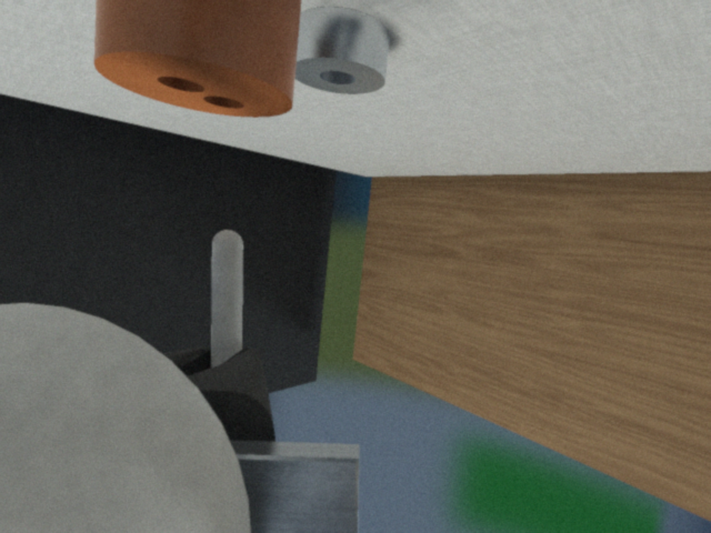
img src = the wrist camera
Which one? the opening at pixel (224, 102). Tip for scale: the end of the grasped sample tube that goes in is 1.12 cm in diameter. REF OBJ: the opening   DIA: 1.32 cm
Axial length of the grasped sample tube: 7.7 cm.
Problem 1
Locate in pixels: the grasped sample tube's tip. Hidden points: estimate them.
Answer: (227, 230)
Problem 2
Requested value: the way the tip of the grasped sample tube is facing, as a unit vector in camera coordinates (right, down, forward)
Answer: [0.02, -1.00, -0.02]
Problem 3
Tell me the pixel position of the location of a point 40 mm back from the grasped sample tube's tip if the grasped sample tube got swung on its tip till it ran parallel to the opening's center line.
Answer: (220, 333)
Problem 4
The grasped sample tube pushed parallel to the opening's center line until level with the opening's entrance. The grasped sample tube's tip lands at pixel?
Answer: (235, 112)
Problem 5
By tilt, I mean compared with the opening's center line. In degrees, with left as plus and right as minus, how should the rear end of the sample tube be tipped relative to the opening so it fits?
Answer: +3°
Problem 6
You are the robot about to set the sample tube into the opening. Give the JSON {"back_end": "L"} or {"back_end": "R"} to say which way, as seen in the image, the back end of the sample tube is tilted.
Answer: {"back_end": "R"}
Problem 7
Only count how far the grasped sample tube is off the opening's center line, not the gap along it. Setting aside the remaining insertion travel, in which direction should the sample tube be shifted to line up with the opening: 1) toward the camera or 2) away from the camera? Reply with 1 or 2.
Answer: 1
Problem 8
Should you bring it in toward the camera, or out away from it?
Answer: In toward the camera
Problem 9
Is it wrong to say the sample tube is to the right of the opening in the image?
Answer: No
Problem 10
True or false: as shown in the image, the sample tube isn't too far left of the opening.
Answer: True
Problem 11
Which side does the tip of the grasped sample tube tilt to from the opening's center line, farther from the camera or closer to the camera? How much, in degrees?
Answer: Farther, 6°
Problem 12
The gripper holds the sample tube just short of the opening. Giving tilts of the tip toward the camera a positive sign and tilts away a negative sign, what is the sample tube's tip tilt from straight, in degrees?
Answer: -6°
